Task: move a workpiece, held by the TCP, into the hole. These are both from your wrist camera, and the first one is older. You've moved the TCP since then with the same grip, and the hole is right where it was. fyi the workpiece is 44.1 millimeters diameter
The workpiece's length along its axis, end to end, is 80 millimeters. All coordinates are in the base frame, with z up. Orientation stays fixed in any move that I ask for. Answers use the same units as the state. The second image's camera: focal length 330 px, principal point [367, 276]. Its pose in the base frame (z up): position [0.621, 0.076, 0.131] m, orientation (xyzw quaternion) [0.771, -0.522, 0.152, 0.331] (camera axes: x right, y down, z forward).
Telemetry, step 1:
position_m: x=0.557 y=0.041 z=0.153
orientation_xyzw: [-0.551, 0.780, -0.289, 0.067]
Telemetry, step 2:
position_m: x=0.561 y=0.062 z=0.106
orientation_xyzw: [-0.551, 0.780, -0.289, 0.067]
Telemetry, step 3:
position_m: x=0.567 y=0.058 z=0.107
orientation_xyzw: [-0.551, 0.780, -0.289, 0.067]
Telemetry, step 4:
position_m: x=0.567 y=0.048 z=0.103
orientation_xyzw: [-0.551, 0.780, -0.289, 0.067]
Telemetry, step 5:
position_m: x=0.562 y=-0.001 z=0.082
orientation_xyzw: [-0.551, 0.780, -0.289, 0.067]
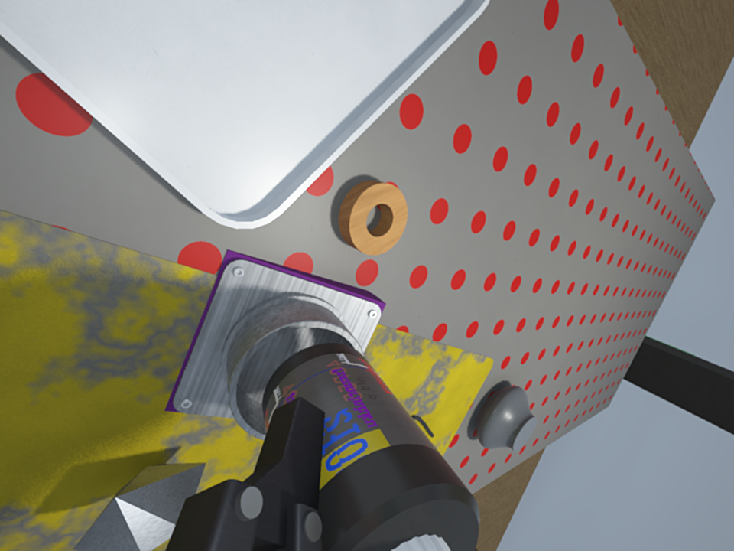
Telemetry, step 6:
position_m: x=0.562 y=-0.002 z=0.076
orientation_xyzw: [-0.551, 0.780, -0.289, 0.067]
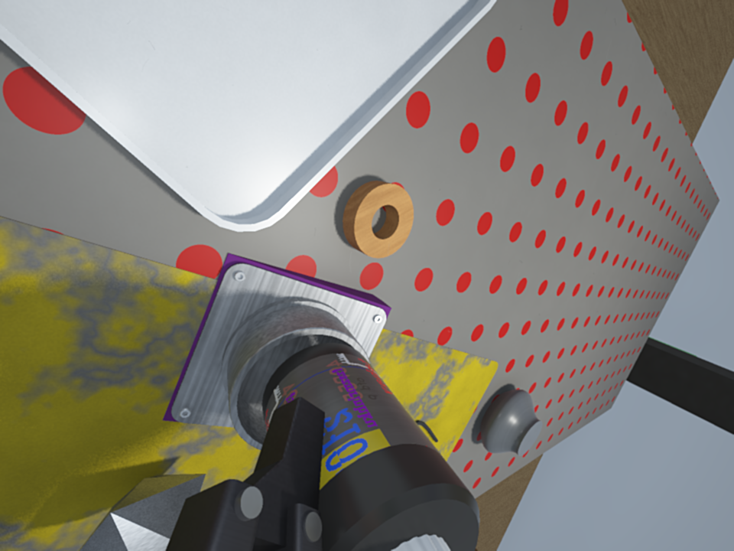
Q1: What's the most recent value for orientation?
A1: [-0.551, 0.780, -0.289, 0.067]

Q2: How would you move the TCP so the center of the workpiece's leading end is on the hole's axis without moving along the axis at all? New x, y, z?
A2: x=0.559 y=0.002 z=0.075
